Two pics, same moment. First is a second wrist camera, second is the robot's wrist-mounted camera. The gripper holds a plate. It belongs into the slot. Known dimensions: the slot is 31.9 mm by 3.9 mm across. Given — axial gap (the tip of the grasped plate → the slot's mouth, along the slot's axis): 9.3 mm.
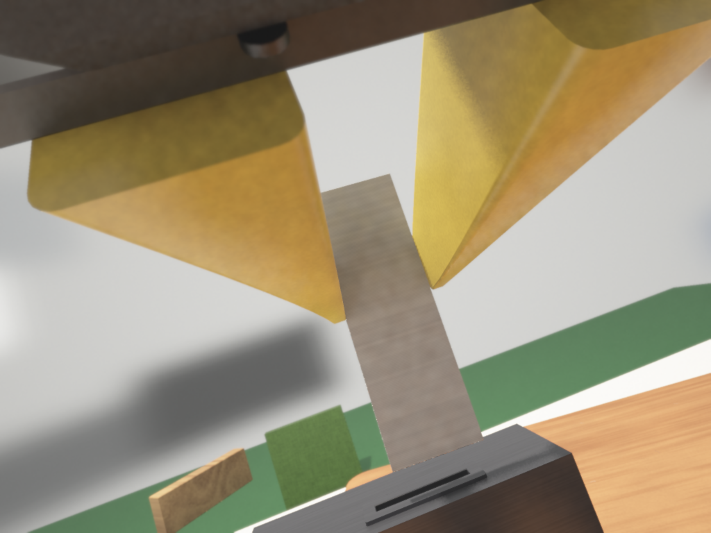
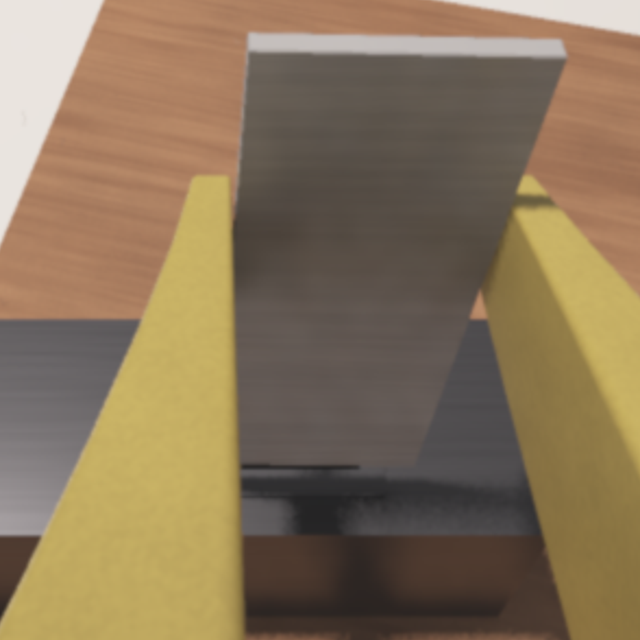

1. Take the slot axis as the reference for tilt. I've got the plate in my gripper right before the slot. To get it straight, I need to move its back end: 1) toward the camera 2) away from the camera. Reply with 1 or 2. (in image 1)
1

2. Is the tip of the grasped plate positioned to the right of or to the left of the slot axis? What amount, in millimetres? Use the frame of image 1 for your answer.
right, 8.2 mm

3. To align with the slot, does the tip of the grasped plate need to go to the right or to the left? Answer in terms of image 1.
left

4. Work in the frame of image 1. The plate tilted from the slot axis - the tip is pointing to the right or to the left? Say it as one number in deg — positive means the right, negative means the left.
-1

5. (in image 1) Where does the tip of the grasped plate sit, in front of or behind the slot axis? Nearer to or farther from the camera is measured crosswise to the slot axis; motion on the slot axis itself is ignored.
in front

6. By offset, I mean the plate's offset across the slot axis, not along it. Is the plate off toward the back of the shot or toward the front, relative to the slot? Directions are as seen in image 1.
Toward the front

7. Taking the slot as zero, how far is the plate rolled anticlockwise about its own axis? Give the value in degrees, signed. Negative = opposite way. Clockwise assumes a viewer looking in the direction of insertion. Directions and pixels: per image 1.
0
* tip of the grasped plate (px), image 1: [438, 455]
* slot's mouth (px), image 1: [422, 489]
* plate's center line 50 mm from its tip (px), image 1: [388, 303]
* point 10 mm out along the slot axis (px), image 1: [411, 457]
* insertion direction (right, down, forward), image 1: [0.33, 0.94, -0.13]
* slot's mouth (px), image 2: [260, 456]
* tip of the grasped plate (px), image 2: [314, 457]
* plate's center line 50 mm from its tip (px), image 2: [352, 287]
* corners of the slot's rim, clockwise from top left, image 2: [162, 443], [357, 443], [359, 468], [161, 468]
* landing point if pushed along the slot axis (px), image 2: [310, 479]
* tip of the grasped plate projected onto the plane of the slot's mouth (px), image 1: [448, 484]
